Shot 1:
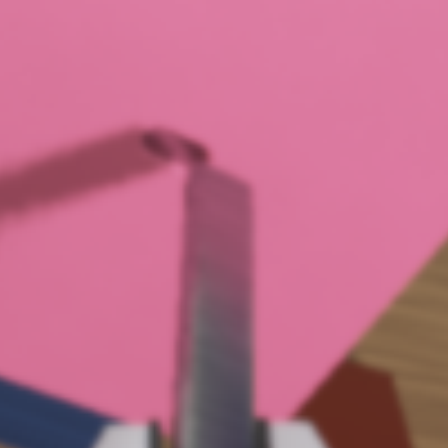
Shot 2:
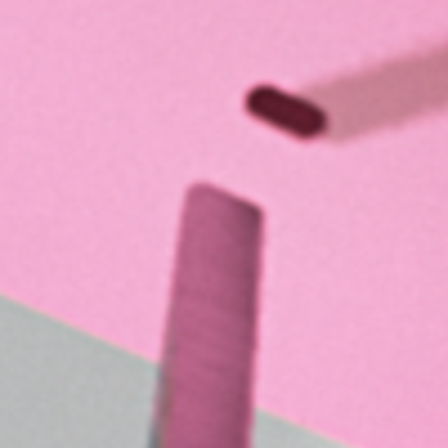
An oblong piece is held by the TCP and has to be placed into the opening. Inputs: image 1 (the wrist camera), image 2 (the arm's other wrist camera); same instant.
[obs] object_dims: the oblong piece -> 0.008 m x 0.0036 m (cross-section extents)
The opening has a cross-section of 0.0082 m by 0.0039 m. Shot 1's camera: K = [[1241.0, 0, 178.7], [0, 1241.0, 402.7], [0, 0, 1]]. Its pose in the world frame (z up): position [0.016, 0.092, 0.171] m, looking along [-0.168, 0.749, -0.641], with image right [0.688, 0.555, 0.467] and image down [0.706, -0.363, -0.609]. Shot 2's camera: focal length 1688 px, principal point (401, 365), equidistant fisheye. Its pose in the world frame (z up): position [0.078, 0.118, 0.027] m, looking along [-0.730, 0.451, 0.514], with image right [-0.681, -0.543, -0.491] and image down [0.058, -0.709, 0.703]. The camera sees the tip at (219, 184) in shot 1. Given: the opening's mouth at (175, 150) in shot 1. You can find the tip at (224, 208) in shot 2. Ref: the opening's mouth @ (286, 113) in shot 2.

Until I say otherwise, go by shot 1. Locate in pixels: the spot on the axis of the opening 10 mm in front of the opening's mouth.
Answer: (174, 203)

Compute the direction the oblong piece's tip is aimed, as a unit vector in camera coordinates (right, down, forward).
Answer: [0.04, -0.72, 0.69]

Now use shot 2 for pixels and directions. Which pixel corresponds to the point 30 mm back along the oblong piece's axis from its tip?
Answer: (203, 419)

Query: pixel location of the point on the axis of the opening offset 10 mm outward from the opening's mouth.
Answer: (279, 165)

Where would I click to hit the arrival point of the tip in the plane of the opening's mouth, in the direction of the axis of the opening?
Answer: (235, 146)

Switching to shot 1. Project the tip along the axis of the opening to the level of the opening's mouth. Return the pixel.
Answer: (218, 124)

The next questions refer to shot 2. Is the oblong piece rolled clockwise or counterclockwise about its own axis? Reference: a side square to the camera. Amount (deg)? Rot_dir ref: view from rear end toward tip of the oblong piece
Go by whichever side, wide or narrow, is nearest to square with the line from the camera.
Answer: Clockwise, 20.8°

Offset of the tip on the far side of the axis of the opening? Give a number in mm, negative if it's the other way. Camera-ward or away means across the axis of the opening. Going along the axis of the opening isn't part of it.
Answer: 4.3

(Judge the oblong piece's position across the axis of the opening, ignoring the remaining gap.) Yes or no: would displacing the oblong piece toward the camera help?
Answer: Yes

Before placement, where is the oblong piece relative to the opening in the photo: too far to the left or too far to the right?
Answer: It's too far to the left.

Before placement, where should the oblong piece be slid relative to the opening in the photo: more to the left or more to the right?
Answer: It should be slid more to the right.
